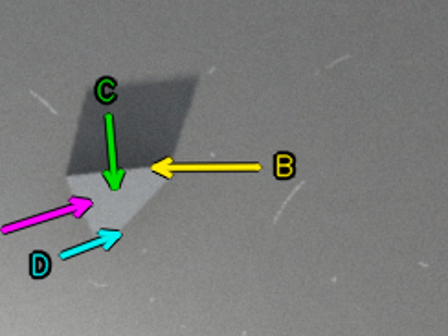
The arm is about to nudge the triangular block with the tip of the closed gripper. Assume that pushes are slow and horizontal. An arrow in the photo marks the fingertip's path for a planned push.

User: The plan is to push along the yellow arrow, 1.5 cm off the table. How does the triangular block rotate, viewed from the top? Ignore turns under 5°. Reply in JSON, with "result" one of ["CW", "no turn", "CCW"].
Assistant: {"result": "CCW"}
